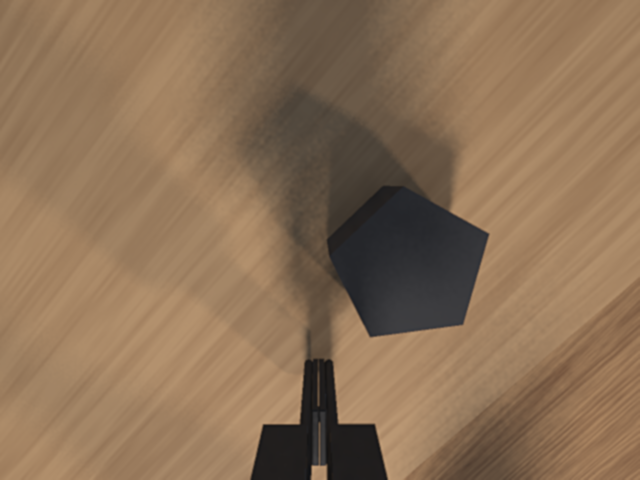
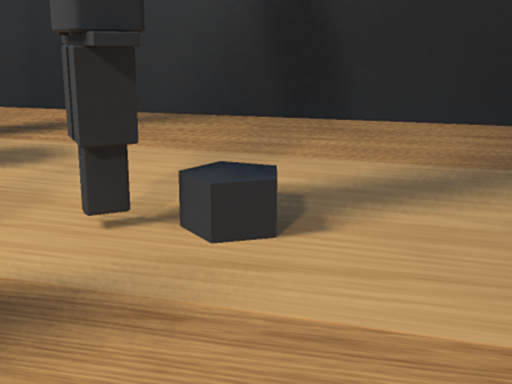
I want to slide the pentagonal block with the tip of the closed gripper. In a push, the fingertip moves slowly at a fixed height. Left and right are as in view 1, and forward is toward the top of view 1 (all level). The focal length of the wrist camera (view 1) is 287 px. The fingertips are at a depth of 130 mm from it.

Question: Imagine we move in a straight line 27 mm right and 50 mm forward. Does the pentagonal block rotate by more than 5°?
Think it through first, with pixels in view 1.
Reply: The push goes from [318, 381] to [383, 275].
In view 1, it goes mostly up.
The center of mass is at [398, 258]. Projected to the push's height, it's at [393, 254].
The push's line passes through the center of mass.
Pushing up, through the center of mass, slides it with almost no turn.
Answer: No

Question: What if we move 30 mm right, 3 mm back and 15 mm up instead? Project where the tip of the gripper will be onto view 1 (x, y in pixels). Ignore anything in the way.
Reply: [393, 413]

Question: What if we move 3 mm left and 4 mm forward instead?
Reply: [312, 373]
